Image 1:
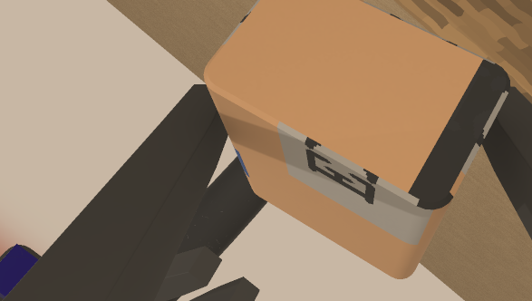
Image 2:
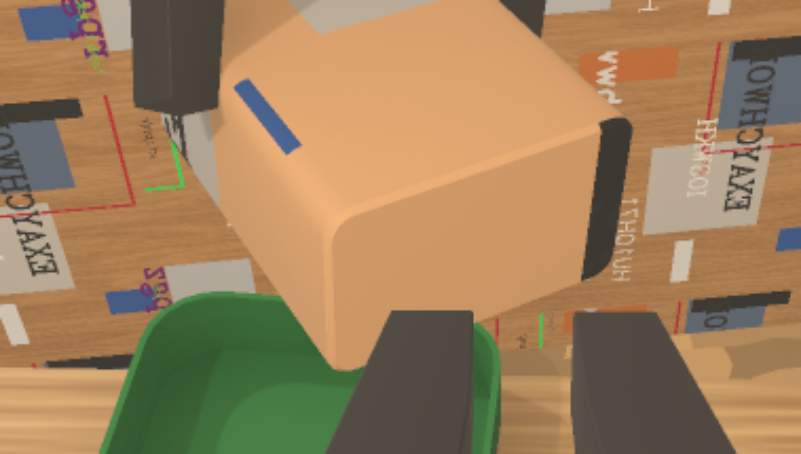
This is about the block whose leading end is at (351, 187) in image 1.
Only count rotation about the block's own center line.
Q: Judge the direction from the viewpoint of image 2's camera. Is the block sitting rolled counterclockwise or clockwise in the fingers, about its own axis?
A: counterclockwise

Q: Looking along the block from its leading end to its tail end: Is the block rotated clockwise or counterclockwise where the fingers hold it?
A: counterclockwise

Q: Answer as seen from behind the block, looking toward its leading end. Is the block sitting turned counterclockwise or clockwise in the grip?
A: clockwise

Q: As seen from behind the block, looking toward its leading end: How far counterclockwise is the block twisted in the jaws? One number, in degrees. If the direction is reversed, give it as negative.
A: -31
